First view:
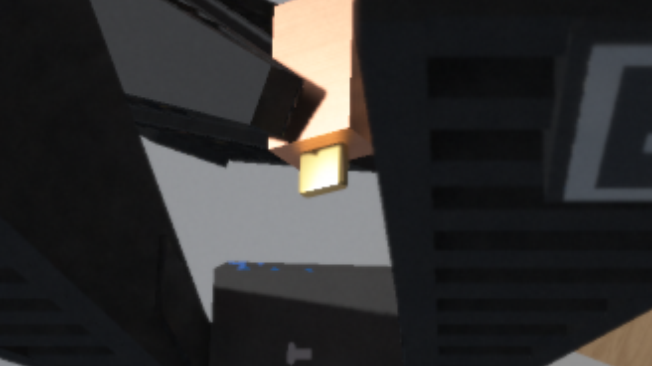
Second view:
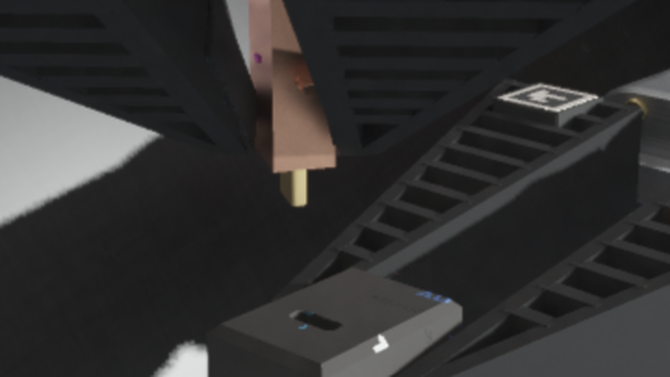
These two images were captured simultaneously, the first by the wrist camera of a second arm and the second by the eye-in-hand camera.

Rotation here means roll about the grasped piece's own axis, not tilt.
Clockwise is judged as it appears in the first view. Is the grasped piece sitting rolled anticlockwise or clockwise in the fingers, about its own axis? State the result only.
clockwise
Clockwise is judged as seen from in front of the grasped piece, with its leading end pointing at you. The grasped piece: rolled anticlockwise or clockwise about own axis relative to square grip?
clockwise
